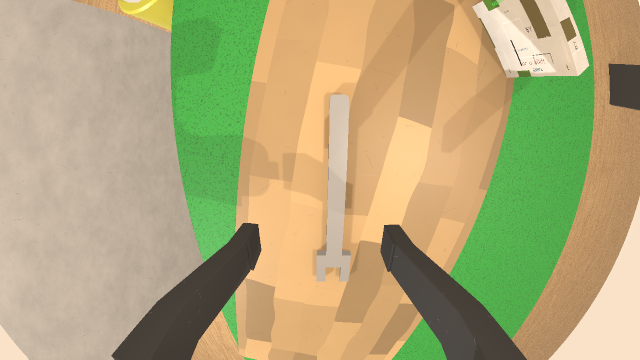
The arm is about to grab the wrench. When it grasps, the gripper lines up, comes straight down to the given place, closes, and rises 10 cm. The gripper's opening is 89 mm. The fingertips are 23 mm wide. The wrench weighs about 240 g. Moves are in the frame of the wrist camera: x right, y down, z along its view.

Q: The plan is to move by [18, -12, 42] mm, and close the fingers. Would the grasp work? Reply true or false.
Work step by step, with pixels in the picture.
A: Open fingertips: [290, 213] and [389, 213]
Their height above the table: 15 mm
Way in: clear.
Between the pads: nothing. They close 5 mm short of it.
Answer: false

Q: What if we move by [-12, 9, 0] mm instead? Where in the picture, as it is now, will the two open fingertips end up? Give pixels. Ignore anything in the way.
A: [245, 248] and [365, 251]

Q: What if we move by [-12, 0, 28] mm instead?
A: [254, 229] and [359, 231]

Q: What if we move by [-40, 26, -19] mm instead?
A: [203, 274] and [328, 284]

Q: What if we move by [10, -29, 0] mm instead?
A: [271, 198] and [395, 199]

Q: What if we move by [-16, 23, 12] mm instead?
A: [245, 260] and [356, 263]

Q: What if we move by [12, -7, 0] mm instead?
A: [275, 228] and [397, 228]

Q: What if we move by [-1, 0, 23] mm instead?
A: [265, 230] and [373, 232]

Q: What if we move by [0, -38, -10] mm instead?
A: [255, 186] and [387, 187]
